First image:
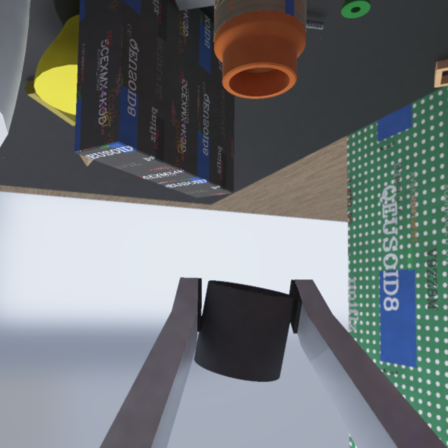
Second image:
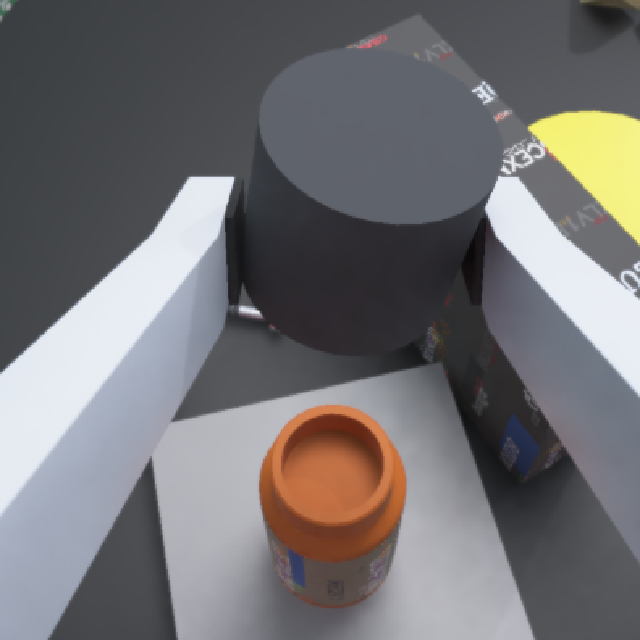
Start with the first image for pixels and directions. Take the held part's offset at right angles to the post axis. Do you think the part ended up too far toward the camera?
No

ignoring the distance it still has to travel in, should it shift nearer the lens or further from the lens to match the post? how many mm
nearer the lens, 3.7 mm

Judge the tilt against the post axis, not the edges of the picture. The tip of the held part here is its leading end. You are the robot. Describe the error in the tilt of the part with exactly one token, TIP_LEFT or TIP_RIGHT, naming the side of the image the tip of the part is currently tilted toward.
TIP_RIGHT

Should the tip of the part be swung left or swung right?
It should be swung left.

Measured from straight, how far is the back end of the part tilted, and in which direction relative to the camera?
6°, away from the camera

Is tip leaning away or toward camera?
toward

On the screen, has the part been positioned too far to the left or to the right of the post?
It has been positioned too far to the left.
